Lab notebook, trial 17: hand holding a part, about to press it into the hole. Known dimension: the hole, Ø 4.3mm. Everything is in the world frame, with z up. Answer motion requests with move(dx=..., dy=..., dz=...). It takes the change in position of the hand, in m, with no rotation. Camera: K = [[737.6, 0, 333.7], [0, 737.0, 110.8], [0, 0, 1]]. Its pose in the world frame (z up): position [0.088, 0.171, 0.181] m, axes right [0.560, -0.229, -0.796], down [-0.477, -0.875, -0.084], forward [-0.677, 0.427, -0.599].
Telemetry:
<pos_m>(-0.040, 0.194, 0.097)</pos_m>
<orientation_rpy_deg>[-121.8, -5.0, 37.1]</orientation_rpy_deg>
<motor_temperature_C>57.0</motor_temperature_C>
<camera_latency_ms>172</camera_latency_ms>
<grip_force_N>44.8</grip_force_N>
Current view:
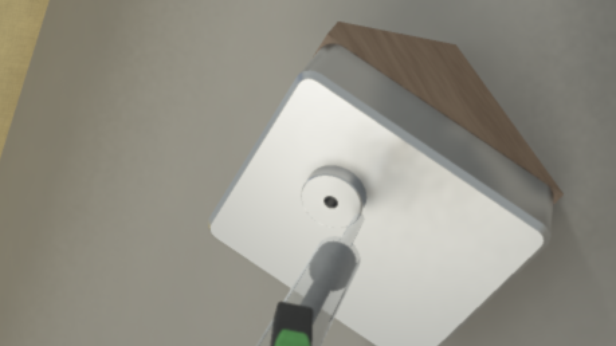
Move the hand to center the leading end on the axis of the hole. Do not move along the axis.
move(dx=-0.004, dy=0.005, dz=0.006)
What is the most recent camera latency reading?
172 ms
